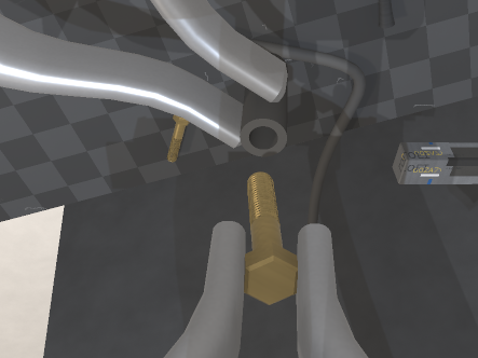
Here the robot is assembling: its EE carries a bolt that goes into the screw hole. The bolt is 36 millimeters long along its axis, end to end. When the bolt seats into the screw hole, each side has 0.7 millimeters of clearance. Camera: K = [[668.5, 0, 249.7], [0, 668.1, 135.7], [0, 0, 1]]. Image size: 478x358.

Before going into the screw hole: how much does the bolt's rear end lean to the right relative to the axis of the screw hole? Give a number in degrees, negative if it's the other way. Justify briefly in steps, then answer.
Tip at (260, 182)
30 mm back along its center line: (269, 262)
If it were straight, that would be at (253, 285)
The difference has a component of 13.7 px to the right
At about 5.39 px/mm, that's 13.7 / 5.39 = 2.5 mm
Its rear end leans asin(2.5 / 30) = 5° that way, so its tip points to the left
So: 5
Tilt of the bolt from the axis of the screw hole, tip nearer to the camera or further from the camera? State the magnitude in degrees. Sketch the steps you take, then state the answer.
If it were straight, the bolt would be seen about 40° from end-on
It's seen about 29° from end-on
Its rear end leans 40 - 29 = 11° nearer to the camera, so its tip points further from the camera
So: further, 11 degrees
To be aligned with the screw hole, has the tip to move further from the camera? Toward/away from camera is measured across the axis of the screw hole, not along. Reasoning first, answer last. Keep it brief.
Tip at (260, 182), screw hole at (263, 138)
Gap along the axis ≈ 21.8 mm
Pushed straight in, it lands at (263, 126)
Its miss has a component of 11.3 px nearer to the camera
Scale that way ≈ 3.22 px/mm
Offset = 11.3 / 3.22 = 3.5 mm
So: yes
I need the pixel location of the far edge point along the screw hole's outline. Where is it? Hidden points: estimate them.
(262, 149)
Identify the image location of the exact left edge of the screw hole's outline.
(248, 137)
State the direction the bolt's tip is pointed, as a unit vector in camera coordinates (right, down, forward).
[-0.04, -0.42, 0.91]
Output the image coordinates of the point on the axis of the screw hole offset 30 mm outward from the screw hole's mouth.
(258, 219)
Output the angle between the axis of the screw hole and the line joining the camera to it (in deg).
36 degrees
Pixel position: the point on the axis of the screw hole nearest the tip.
(260, 194)
